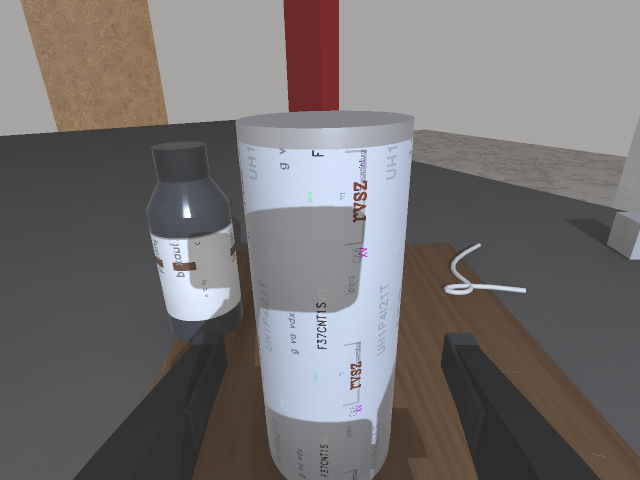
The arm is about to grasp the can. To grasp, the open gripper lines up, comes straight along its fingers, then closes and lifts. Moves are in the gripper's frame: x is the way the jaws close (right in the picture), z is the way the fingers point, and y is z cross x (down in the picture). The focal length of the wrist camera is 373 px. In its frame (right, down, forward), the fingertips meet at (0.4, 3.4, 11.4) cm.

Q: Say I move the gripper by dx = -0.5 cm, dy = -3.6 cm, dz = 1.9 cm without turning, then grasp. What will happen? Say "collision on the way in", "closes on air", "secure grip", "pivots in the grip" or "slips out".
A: secure grip
